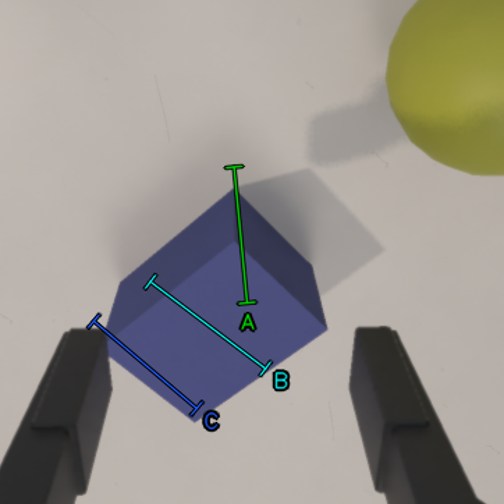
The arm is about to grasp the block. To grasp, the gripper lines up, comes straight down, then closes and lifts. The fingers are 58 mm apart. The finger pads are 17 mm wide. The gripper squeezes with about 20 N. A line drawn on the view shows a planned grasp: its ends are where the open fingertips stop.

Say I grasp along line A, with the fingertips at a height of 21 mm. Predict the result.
A finger hits the block on the way in.
